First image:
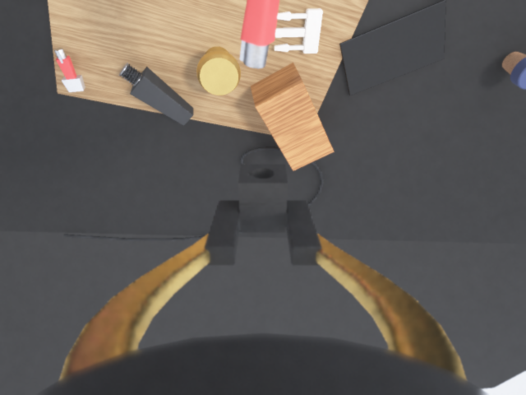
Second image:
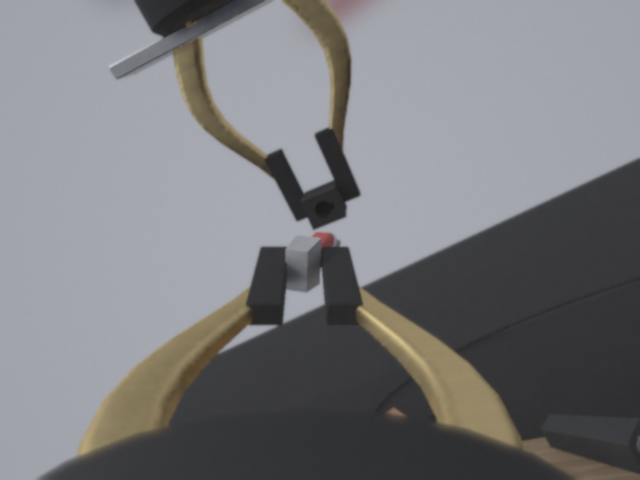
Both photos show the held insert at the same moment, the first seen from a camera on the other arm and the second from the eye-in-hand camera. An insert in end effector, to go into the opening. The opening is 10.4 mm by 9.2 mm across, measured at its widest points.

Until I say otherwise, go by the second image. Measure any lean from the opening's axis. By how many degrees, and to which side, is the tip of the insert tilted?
13° to the right

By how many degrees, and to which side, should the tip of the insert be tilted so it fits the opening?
13° to the left

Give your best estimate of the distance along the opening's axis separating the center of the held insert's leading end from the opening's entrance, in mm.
41 mm

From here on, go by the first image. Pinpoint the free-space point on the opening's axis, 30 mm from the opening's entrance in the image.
[263, 98]

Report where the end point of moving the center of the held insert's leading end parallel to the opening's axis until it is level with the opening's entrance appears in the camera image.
[255, 168]

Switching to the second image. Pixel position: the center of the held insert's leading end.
[328, 241]

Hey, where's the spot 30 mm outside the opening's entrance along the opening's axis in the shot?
[319, 227]

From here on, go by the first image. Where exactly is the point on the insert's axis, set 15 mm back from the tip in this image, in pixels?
[261, 17]

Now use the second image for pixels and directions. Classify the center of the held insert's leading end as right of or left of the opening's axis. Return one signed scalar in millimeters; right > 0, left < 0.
+5

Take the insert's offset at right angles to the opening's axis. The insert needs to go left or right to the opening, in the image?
Left

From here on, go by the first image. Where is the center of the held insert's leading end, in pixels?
[254, 64]

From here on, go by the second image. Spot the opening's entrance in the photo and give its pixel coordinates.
[323, 209]

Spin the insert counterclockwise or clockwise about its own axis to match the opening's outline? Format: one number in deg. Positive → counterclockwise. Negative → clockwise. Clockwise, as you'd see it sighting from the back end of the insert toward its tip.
+25

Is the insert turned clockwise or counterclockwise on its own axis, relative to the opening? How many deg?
clockwise, 25°

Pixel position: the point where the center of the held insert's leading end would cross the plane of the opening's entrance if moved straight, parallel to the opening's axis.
[332, 214]

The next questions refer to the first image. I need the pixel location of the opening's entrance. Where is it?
[263, 173]

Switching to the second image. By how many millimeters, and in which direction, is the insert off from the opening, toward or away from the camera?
2 mm away from the camera

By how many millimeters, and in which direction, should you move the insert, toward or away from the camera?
2 mm toward the camera

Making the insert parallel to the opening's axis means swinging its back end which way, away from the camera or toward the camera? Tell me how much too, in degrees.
away, 3°

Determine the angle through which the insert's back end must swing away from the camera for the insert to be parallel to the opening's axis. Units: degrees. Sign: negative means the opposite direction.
+3

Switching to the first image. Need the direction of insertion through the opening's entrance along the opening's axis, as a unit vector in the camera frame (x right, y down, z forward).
[0.00, 0.85, 0.53]

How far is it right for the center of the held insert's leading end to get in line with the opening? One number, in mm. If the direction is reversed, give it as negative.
+3
